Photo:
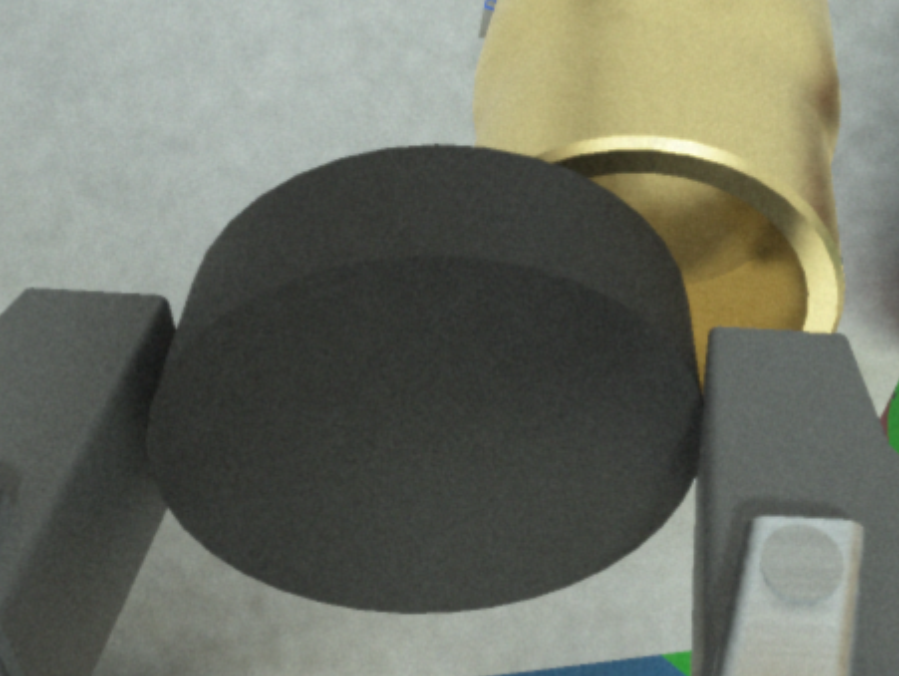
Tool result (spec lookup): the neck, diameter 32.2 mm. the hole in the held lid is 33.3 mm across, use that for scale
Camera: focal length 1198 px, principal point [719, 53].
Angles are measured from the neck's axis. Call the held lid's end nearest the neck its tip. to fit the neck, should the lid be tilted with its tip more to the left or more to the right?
right

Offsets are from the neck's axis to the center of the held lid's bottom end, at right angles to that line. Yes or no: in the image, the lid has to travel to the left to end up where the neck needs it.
No

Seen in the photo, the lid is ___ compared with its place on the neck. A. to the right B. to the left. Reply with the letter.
B
